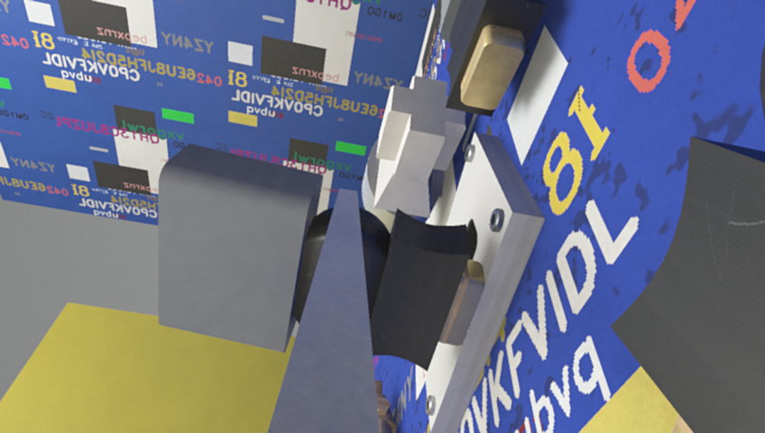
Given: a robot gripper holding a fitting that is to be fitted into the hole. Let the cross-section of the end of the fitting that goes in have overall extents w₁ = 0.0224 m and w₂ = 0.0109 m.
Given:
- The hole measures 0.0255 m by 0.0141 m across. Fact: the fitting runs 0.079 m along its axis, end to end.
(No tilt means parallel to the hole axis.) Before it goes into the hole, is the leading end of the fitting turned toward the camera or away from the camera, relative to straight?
toward
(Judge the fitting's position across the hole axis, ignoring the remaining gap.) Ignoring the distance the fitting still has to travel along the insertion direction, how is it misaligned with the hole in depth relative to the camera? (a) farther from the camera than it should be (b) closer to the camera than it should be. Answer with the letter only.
b
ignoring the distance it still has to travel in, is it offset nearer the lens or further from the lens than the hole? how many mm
nearer the lens, 17.0 mm
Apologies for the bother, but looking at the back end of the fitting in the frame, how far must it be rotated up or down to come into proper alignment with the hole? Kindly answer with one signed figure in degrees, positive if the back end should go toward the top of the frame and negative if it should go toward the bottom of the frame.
-4°
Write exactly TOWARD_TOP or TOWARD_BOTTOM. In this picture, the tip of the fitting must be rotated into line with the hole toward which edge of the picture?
TOWARD_TOP
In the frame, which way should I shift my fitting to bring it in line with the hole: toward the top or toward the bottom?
top
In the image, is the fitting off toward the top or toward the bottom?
Bottom
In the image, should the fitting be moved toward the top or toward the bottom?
Top
